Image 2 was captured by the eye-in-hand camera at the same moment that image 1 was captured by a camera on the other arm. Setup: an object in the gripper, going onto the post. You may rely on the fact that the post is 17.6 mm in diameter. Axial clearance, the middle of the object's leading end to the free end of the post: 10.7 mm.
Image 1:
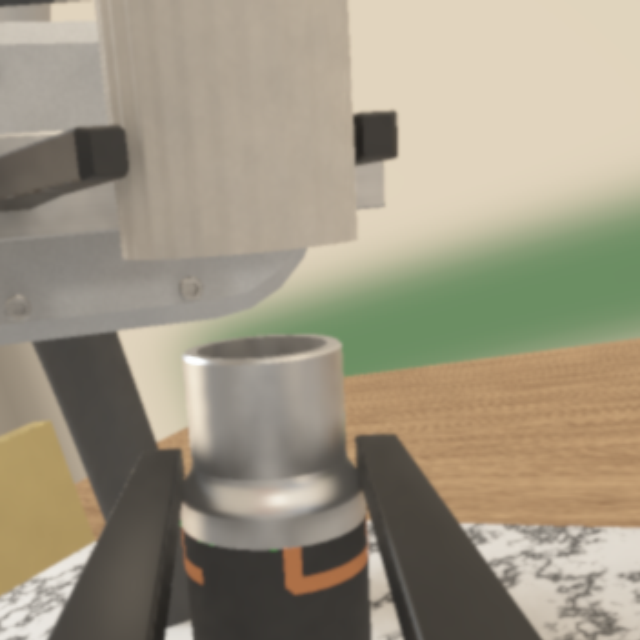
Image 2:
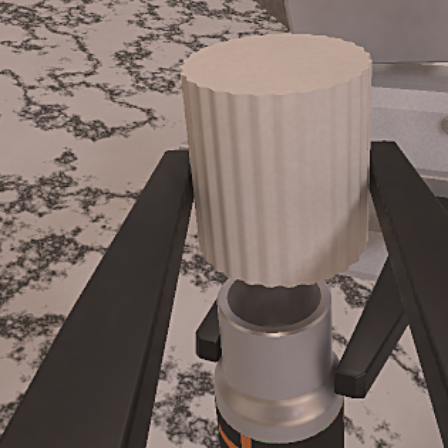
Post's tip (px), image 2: [273, 295]
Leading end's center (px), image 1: [239, 248]
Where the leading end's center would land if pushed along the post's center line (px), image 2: [285, 293]
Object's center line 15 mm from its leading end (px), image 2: [278, 142]
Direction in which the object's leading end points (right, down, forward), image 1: [0.08, 0.96, 0.26]
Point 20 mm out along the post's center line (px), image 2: [267, 181]
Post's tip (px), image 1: [261, 346]
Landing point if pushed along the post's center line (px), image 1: [247, 349]
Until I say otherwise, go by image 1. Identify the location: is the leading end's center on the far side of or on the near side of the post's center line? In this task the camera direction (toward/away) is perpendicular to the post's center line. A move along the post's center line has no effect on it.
Near side
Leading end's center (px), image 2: [282, 234]
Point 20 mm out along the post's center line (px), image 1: [247, 155]
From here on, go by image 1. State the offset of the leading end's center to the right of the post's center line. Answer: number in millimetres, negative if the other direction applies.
-1.5
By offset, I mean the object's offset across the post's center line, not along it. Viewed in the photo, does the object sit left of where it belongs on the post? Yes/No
Yes
